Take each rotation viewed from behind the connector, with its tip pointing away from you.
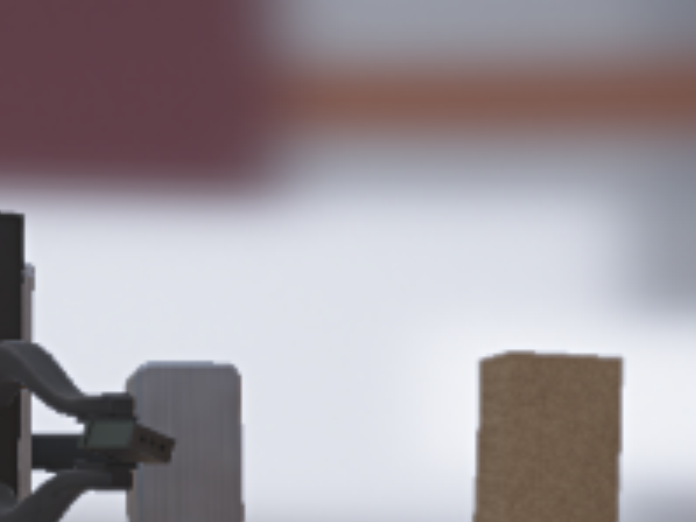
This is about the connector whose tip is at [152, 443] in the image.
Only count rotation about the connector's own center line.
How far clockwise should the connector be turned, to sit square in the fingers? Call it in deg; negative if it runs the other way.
18.6
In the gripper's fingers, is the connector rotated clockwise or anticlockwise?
Anticlockwise
